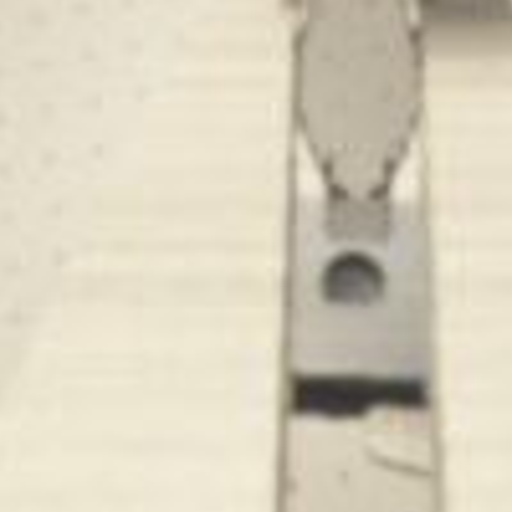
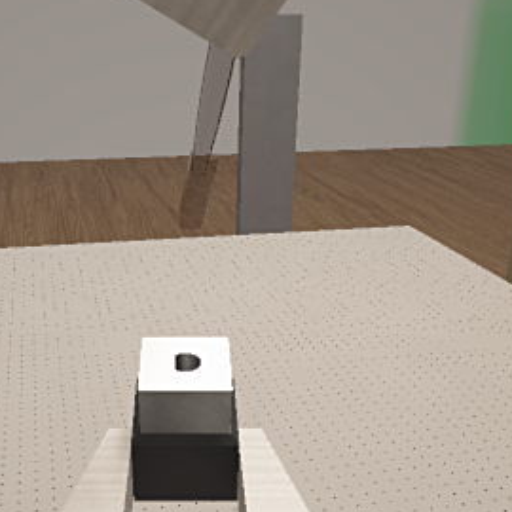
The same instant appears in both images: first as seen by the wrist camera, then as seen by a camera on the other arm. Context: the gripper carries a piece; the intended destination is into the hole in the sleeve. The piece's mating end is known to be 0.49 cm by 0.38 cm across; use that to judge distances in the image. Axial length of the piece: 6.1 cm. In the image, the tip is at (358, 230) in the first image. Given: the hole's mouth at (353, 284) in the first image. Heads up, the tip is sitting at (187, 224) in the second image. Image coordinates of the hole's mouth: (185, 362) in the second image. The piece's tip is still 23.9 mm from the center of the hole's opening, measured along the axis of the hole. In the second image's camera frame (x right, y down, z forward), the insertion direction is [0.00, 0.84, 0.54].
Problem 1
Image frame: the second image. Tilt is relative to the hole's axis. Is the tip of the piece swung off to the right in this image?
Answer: No.
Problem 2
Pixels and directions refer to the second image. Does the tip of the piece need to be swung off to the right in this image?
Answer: Yes.
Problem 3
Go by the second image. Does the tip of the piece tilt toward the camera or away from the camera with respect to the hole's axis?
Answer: toward
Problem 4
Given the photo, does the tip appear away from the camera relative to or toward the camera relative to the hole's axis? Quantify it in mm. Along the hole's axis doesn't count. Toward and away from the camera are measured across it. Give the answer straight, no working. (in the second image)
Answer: away, 2 mm
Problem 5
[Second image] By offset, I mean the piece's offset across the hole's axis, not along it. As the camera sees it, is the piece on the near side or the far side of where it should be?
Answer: the far side
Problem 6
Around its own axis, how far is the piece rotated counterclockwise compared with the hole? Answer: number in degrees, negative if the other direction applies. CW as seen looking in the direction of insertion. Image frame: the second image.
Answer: 1.2
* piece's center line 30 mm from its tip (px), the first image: (357, 54)
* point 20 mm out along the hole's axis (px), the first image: (374, 244)
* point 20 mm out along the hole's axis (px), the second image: (185, 253)
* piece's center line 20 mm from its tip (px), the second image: (214, 87)
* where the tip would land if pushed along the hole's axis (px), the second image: (186, 356)
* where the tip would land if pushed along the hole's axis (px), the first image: (335, 280)
